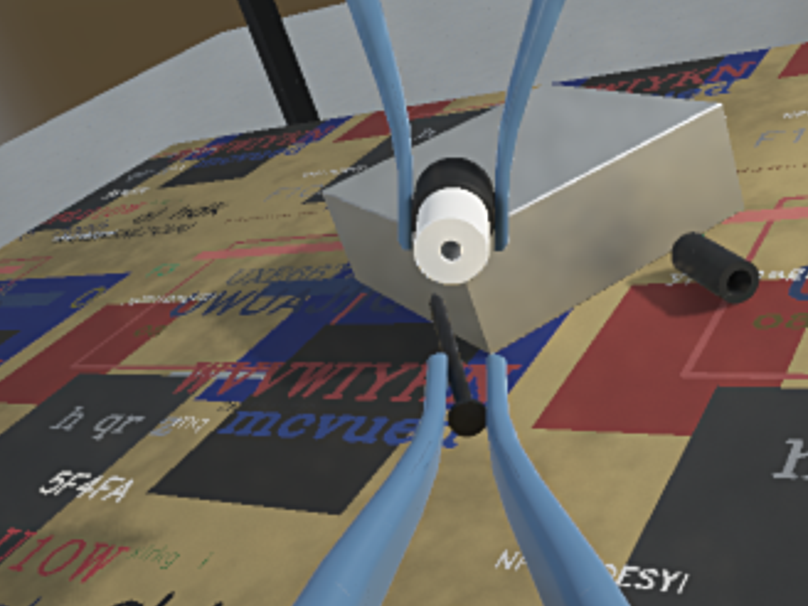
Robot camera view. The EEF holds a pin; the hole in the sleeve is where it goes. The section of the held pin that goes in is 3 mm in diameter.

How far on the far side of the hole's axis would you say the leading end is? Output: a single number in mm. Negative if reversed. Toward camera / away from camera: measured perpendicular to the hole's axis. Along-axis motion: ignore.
+1.8

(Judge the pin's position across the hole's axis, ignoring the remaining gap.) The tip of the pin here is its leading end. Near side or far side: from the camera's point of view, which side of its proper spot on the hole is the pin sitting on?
Far side

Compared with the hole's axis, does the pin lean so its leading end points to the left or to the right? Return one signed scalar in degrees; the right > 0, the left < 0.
-9

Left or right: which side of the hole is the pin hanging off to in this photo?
left
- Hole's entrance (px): x=451, y=251
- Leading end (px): x=433, y=293
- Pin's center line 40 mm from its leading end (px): x=464, y=403
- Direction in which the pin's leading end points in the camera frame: [-0.14, -0.44, 0.89]
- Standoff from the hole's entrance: 16.6 mm
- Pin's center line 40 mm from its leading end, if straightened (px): x=424, y=403
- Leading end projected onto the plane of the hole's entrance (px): x=436, y=258
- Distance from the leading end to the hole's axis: 3.4 mm
